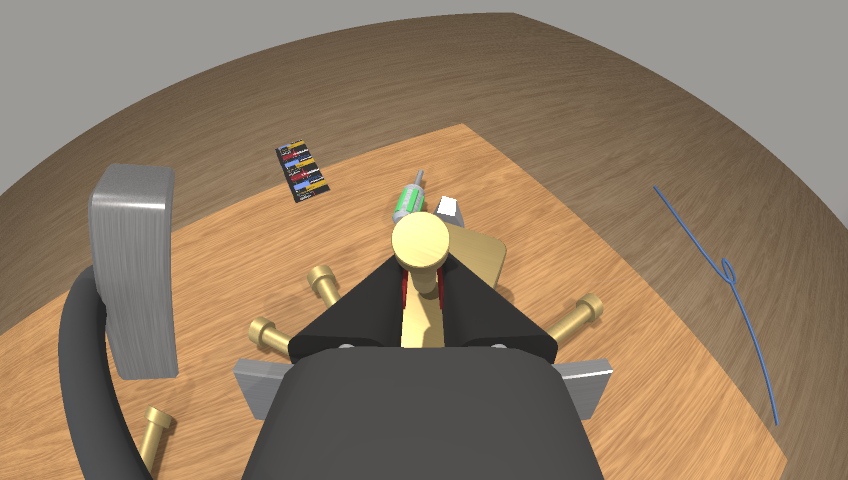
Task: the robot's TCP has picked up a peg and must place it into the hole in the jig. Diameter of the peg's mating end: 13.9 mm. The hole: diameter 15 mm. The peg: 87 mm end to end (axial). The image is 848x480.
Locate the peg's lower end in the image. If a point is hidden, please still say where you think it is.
(424, 282)

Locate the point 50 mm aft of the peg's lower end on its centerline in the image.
(422, 262)

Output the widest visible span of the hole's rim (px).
24 px

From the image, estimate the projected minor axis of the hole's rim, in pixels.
20 px

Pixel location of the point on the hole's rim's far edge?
(430, 280)

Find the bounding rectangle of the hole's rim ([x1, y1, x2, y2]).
[418, 280, 442, 299]

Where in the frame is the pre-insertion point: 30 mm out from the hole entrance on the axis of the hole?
(431, 261)

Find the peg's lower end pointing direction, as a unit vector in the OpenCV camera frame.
[0.02, 0.30, 0.96]

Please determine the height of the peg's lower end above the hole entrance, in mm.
9.7 mm

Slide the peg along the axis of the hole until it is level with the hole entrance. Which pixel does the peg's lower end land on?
(424, 291)

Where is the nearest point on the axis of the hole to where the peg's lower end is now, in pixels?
(430, 281)

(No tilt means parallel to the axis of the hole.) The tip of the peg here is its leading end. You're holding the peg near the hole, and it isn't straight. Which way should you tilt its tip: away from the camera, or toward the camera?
toward

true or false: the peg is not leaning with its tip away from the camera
false

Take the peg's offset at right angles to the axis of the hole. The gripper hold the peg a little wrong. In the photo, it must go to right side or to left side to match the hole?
Right side

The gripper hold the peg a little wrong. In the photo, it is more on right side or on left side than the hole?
Left side

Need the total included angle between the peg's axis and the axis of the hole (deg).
23°
